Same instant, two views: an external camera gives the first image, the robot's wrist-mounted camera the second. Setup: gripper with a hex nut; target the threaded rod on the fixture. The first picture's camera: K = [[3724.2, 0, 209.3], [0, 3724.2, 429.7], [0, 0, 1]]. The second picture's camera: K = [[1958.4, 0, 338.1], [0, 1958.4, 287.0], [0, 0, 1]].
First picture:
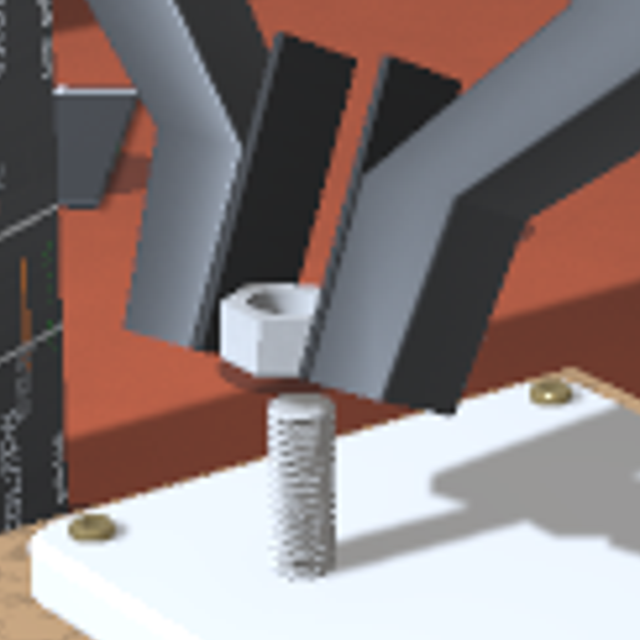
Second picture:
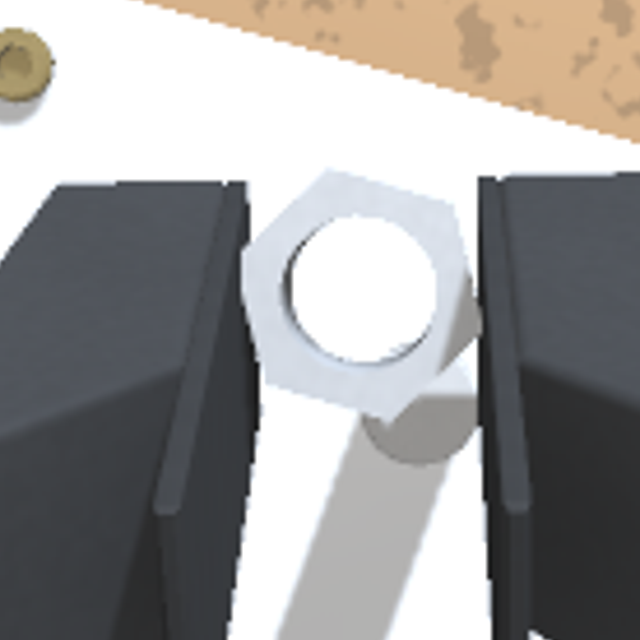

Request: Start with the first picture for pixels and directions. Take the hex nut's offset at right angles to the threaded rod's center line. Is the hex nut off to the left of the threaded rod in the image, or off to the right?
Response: It's off to the left.
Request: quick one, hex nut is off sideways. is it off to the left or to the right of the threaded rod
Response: to the left
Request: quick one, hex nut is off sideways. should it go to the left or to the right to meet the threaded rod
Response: to the right
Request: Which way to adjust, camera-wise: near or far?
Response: Far.
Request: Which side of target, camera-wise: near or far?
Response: Near.
